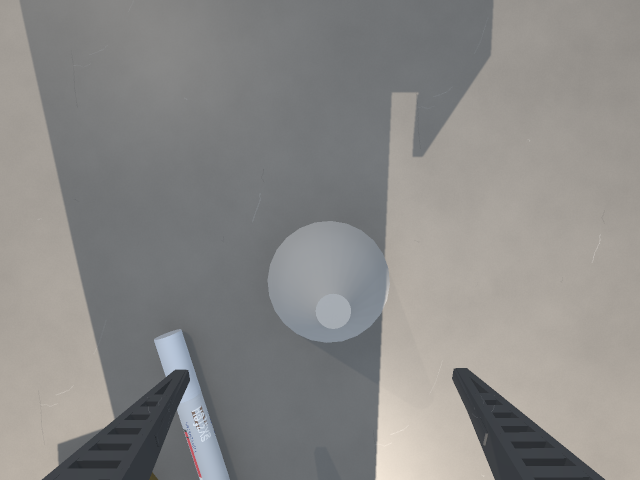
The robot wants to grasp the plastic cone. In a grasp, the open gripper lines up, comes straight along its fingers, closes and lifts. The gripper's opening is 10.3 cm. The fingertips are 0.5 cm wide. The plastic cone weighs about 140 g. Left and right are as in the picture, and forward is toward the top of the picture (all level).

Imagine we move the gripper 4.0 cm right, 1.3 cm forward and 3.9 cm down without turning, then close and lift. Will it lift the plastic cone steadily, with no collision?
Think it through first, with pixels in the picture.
Open fingertips: (298, 318) and (504, 317)
Their height above the table: 4.8 cm
Way in: a finger hits the plastic cone at (297, 315).
Answer: No.

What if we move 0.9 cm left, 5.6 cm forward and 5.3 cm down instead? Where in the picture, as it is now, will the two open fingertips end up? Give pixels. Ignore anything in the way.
(208, 230) and (401, 229)

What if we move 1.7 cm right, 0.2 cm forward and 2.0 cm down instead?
(243, 352) and (473, 351)

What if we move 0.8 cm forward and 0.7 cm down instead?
(195, 347) and (446, 346)

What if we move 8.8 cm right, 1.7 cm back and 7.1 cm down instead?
(381, 353) and (556, 352)
